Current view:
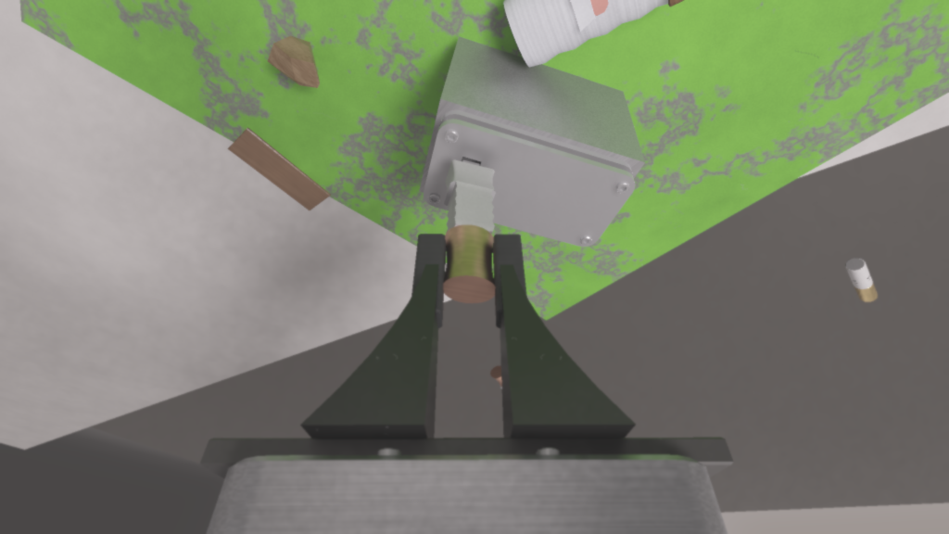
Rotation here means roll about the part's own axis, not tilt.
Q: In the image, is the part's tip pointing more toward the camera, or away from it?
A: Away
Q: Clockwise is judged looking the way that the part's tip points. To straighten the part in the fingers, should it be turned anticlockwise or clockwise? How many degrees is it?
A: Anticlockwise, 16.1 degrees
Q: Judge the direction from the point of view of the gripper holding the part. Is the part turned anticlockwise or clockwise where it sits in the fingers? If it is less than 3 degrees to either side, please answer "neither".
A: Clockwise
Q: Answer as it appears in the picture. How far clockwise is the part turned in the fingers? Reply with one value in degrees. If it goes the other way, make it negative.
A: 16.1
